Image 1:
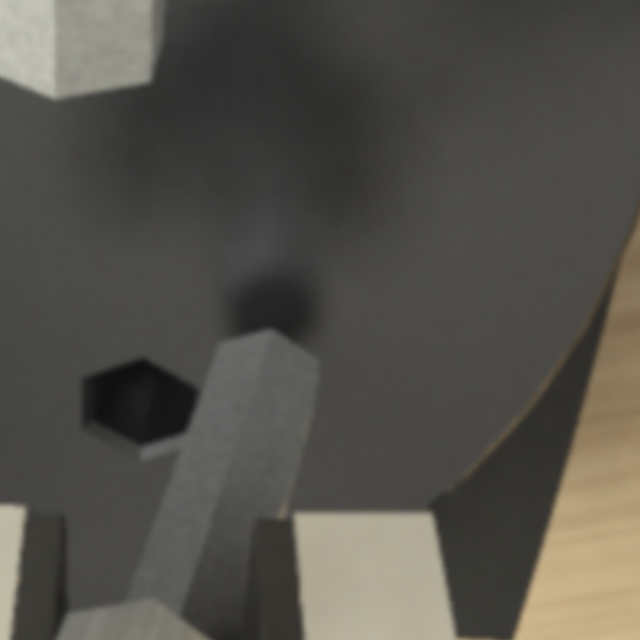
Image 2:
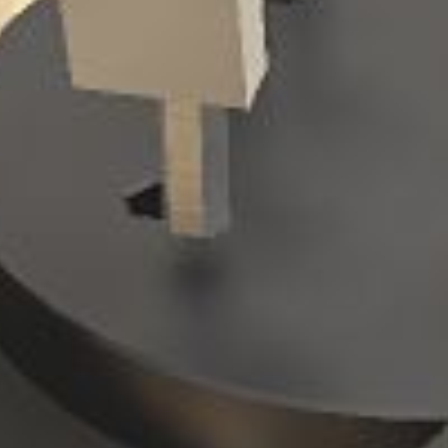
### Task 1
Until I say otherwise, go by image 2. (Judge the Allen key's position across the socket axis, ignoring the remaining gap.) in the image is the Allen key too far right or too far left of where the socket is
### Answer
too far right
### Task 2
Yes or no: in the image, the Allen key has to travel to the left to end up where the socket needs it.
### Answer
Yes
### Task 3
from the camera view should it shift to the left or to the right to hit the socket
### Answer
to the left
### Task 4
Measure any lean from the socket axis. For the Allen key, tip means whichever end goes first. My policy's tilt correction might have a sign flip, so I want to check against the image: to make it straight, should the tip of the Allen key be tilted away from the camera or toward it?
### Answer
The tip should be tilted away from the camera.
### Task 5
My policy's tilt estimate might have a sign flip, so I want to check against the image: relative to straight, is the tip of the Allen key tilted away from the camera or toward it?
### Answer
The tip is tilted toward the camera.
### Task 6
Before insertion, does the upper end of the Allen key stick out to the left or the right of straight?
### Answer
right
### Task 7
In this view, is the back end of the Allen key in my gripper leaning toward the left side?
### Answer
No
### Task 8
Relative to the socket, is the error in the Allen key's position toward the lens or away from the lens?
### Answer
Toward the lens
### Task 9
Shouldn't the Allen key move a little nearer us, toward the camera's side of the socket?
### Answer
No
